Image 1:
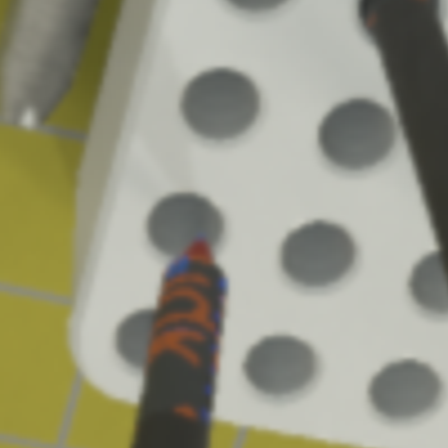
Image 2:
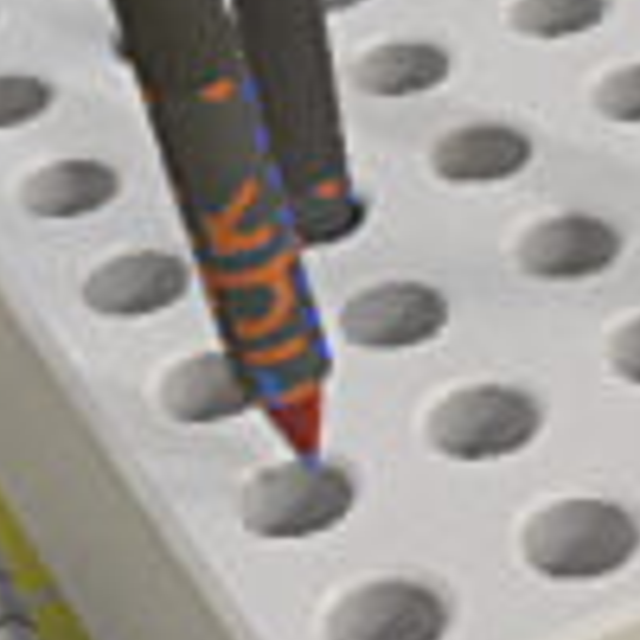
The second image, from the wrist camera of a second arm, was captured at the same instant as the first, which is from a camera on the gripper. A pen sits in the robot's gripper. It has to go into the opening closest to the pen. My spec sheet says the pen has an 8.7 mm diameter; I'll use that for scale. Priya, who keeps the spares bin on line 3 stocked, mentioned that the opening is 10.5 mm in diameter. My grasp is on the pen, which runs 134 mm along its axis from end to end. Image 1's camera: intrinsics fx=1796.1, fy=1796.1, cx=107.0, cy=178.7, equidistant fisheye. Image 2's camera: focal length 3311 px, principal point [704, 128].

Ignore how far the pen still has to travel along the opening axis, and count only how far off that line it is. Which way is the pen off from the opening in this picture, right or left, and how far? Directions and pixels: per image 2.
Right, 2.0 mm
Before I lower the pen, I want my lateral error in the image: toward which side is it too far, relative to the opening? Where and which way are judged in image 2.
The right.
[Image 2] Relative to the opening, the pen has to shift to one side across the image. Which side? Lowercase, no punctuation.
left
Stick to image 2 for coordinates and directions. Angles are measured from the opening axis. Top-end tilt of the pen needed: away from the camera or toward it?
The top end needs tilting 3° away from the camera.
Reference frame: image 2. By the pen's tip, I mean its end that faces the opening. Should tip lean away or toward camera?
toward
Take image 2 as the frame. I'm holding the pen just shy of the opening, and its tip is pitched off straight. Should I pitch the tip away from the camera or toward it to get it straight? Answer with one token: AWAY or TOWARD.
TOWARD
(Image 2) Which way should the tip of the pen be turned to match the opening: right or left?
Left
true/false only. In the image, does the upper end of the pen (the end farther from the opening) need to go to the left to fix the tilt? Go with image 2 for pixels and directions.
false
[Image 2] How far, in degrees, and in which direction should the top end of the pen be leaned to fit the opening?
5° to the right
